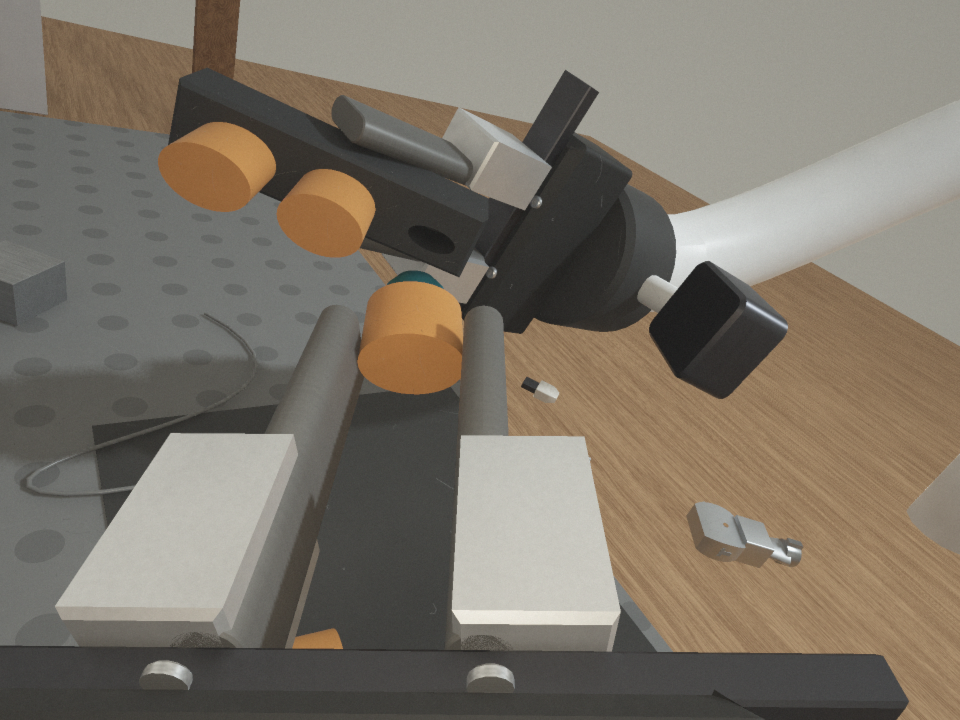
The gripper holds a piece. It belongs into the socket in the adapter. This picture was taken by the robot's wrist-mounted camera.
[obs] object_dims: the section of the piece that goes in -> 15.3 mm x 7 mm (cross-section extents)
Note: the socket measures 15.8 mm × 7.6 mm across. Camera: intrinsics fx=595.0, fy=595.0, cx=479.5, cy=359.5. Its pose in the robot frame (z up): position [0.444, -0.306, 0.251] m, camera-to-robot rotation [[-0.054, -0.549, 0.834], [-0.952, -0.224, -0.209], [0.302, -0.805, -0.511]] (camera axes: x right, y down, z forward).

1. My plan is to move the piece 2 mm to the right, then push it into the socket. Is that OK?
No. Tilt the piece's back end 4.6° to the left, pivoting on its leading end. Twist it 17.5° clockwise, as seen from its back end. Then make that move, and slide it straight in.
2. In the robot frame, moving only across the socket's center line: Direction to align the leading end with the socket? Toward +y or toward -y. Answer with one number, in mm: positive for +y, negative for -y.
-2
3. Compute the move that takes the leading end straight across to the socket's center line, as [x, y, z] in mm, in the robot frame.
[-0.1, -2.2, -0.2]
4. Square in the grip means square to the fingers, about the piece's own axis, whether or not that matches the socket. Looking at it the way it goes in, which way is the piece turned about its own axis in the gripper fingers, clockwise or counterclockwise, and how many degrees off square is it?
7.5° clockwise
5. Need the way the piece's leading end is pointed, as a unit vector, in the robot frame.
[1.00, 0.02, 0.05]
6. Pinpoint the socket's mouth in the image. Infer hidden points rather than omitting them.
(431, 240)
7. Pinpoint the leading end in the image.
(416, 277)
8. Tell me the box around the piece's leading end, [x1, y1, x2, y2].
[399, 270, 432, 284]
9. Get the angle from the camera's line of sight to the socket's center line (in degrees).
22.9°
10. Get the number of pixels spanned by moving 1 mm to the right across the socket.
3.2
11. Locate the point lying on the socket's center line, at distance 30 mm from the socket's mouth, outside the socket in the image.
(423, 282)
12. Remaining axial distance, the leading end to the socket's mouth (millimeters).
29 mm
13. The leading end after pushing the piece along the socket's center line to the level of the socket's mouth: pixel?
(424, 237)
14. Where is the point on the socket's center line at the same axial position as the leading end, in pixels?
(423, 280)
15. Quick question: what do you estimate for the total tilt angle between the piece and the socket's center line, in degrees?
4.9°
